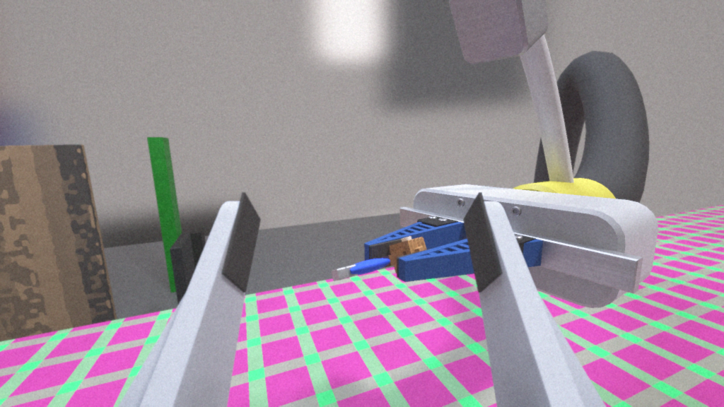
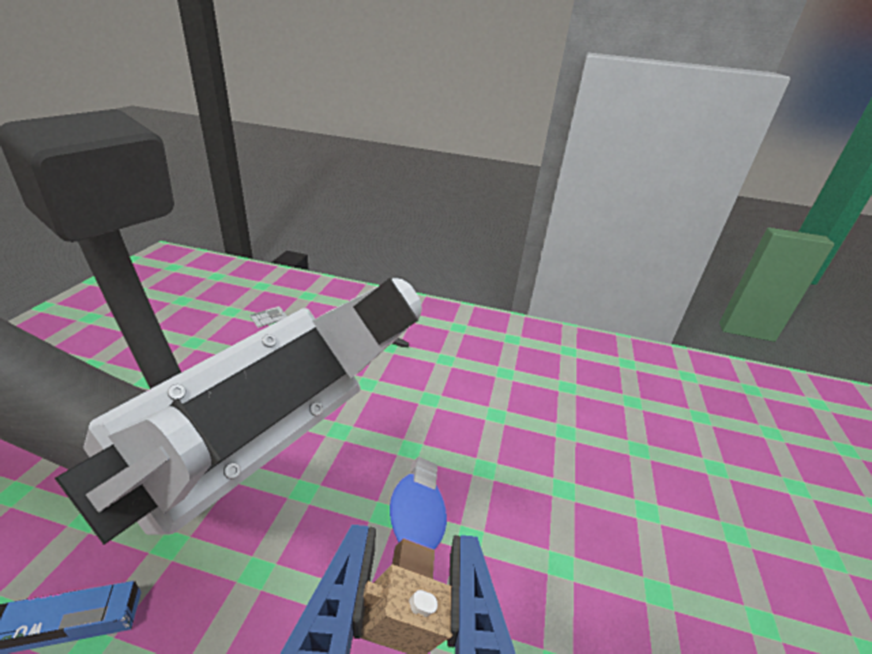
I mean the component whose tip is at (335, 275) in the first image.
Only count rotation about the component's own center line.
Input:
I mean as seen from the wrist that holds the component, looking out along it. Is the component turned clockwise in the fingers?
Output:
yes

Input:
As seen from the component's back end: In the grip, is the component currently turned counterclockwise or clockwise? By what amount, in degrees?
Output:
clockwise, 25 deg
